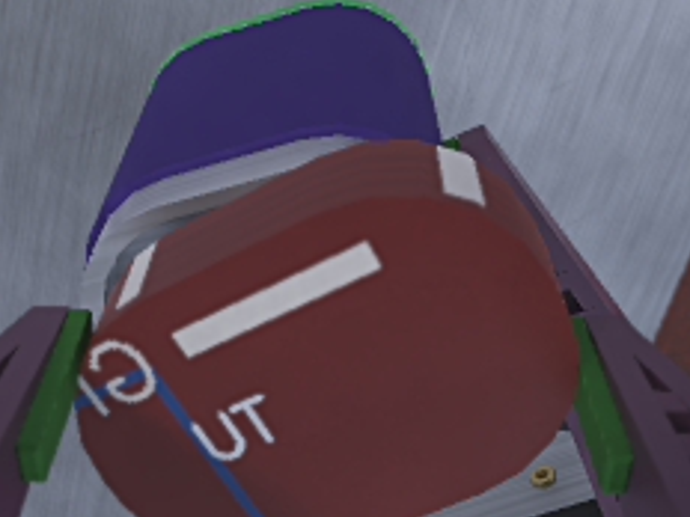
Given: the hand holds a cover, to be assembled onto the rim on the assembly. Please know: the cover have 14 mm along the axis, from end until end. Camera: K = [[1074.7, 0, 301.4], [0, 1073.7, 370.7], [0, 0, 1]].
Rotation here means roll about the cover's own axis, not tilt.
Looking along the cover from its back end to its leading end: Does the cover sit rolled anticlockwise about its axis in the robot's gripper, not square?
yes
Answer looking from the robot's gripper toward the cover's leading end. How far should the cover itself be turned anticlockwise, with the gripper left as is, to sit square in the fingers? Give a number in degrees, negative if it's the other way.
-29
